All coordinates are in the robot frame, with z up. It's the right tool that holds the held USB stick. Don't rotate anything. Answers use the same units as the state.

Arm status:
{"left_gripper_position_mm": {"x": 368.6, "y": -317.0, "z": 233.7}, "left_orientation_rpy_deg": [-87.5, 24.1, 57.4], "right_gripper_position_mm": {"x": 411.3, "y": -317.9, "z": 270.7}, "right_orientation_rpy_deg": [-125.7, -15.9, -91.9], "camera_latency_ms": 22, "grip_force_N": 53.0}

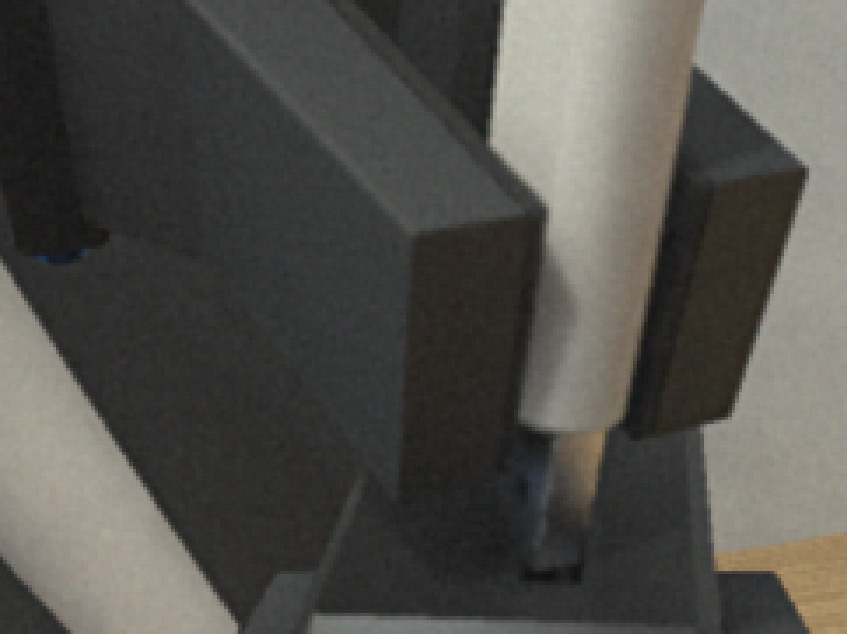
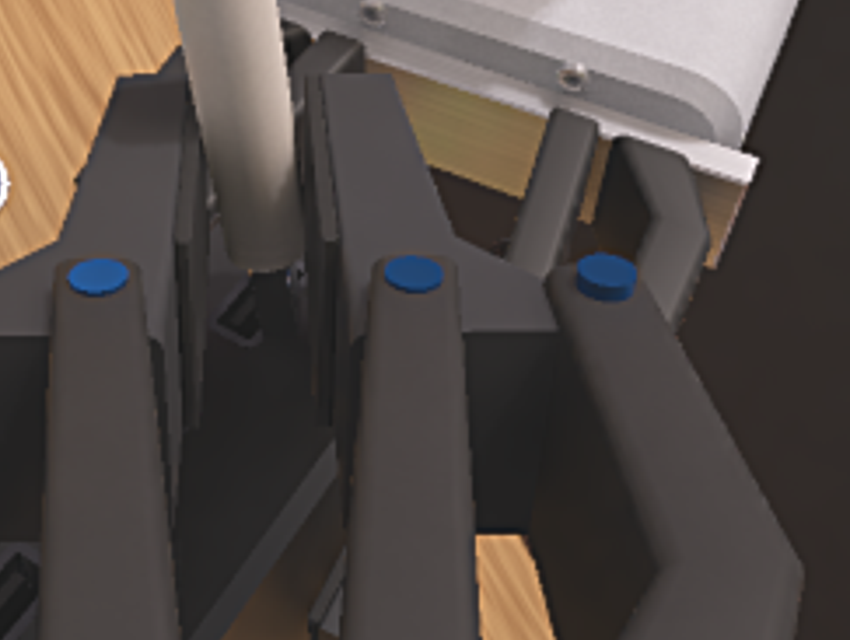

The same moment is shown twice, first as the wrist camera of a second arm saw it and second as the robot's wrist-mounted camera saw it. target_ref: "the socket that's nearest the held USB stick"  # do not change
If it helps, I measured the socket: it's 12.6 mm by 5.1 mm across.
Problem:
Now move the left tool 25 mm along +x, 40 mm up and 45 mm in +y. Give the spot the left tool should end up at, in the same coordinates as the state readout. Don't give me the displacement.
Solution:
{"x": 393.6, "y": -272.0, "z": 273.7}
